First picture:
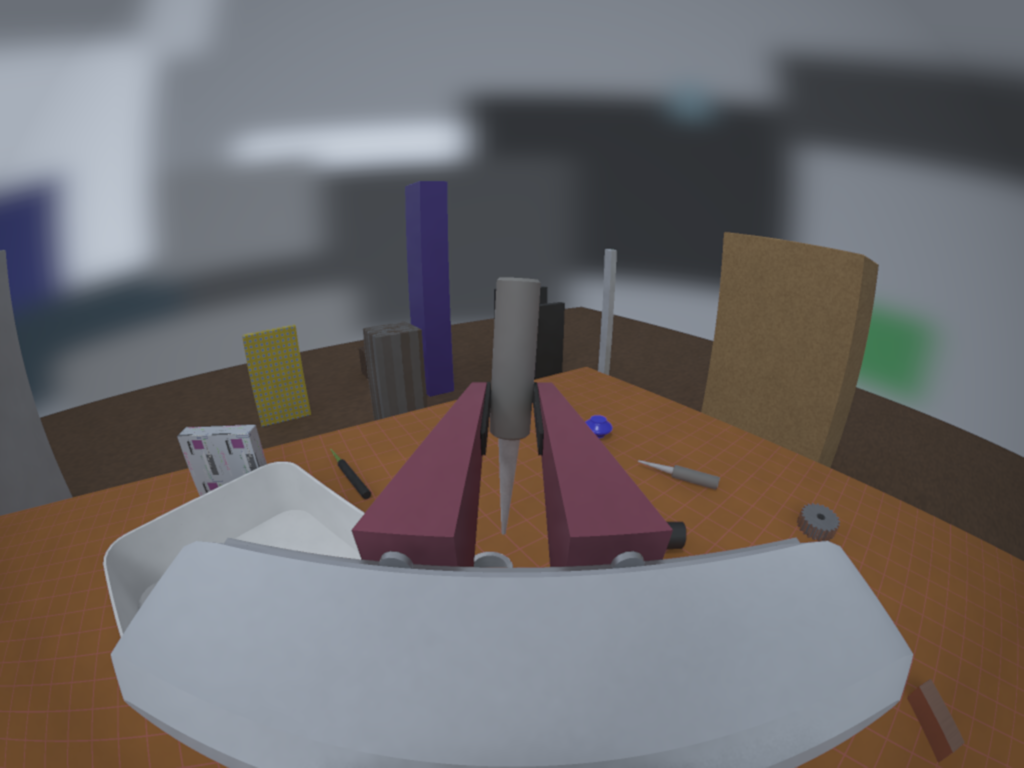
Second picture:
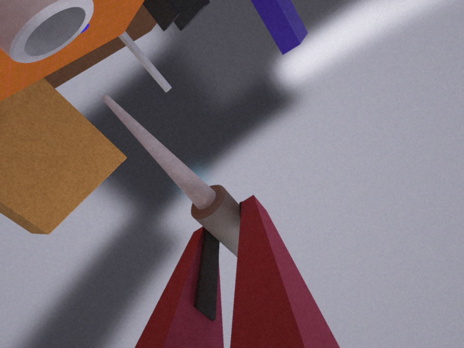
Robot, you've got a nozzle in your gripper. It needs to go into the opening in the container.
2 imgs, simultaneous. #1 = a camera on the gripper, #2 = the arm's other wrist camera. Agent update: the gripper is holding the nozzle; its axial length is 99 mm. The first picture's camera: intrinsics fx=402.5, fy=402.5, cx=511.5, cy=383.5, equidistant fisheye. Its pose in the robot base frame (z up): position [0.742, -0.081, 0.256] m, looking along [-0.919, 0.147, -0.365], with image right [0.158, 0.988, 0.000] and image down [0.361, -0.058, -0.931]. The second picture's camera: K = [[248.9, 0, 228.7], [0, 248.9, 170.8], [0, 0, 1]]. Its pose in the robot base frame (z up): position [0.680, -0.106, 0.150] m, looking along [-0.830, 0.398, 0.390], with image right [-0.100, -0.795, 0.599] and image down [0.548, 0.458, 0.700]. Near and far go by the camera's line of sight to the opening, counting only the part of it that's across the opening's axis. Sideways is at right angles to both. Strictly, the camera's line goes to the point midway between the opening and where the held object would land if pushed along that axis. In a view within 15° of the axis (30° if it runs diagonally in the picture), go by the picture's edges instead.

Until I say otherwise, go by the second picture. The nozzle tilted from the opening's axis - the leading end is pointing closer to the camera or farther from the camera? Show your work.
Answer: If it were straight, the nozzle would be seen about 84° from end-on
It's seen about 93° from end-on
Its rear end leans 93 - 84 = 9° farther from the camera, so its leading end points closer to the camera
Final answer: Closer

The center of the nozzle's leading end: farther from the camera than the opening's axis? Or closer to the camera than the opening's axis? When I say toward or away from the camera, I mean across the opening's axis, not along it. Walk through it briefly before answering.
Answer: The second picture: leading end at (103, 96), opening at (56, 32)
The first picture: leading end at (503, 533), opening at (489, 567)
Let g be the gap along the axis, d the offset away from the second picture's camera, and s the offset to the right in the second picture
s ≈ -2.2 mm
In the second picture it looks 15.2 mm out along the axis: 0.95 g + 0.31 d + 0.01 s = 15.2
In the first picture it looks 6.4 mm across the axis (right is positive): 0.49 d - 0.87 s = 6.4
Solving: g = 13.0 mm, d = 9.2 mm
Final answer: Farther
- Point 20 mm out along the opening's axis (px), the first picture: (487, 532)
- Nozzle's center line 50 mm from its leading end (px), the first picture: (510, 417)
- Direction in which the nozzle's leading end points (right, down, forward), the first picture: [-0.06, 0.97, 0.23]
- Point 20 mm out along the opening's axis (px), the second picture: (131, 111)
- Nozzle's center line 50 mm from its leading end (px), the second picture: (216, 210)
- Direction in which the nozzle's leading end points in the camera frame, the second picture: [-0.54, -0.66, -0.52]
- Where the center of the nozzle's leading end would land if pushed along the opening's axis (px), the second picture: (59, 50)
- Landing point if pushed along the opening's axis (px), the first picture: (504, 555)
